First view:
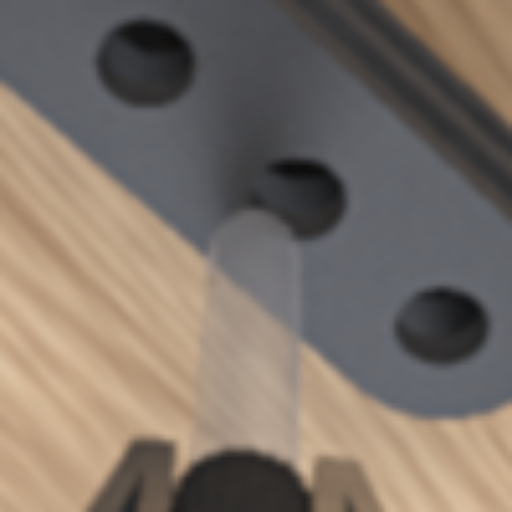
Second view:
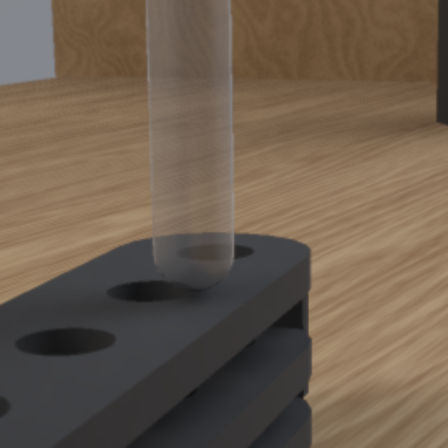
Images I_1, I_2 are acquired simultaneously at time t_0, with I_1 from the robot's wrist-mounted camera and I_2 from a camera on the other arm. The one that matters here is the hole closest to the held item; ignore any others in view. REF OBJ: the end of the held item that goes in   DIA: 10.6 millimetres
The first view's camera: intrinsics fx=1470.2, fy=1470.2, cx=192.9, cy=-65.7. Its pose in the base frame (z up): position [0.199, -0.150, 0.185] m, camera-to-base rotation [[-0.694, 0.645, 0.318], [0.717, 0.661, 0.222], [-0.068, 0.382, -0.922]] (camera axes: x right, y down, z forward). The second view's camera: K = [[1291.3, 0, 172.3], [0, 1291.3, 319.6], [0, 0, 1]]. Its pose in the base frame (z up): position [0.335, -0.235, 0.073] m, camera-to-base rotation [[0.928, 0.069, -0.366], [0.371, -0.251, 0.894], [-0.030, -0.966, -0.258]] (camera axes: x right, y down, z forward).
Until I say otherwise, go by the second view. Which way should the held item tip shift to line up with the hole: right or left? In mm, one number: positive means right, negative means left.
-5.9

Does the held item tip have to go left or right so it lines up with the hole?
Left

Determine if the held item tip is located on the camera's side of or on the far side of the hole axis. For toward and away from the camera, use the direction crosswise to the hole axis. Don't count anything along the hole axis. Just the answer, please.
Camera's side

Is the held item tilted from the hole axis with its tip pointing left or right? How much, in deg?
0 degrees

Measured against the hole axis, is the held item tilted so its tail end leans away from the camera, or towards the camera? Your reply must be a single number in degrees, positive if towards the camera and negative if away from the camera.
0
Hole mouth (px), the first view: (298, 199)
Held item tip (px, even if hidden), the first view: (254, 231)
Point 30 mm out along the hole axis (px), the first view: (298, 360)
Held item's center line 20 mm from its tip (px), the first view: (249, 335)
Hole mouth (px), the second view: (150, 290)
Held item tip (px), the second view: (194, 290)
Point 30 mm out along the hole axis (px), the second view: (142, 64)
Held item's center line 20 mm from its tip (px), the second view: (191, 138)
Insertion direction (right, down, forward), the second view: [0.03, 0.97, 0.26]
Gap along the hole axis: 0.7 mm
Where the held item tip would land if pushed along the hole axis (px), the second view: (194, 295)
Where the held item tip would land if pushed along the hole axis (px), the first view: (254, 227)

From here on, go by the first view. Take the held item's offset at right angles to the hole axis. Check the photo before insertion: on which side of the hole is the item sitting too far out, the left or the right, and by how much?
The left, 5.2 mm

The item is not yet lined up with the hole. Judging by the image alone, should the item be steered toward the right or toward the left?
Toward the right
